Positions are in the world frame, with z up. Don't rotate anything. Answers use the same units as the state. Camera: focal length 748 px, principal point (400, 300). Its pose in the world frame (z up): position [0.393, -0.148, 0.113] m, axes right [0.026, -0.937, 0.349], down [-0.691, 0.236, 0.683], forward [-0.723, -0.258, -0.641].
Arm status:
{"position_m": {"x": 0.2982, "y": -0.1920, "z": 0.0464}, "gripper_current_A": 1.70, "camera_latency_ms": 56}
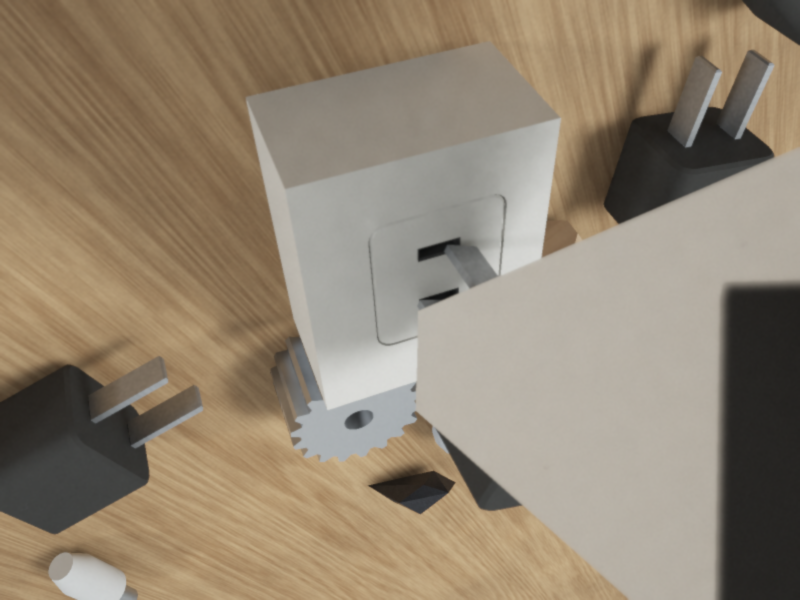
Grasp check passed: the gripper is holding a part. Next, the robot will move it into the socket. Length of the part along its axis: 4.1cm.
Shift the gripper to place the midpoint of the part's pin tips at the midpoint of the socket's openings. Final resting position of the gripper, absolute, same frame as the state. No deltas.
{"x": 0.2982, "y": -0.1909, "z": 0.0460}

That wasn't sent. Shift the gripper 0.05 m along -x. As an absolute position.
{"x": 0.2482, "y": -0.1920, "z": 0.0464}

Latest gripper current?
1.70 A
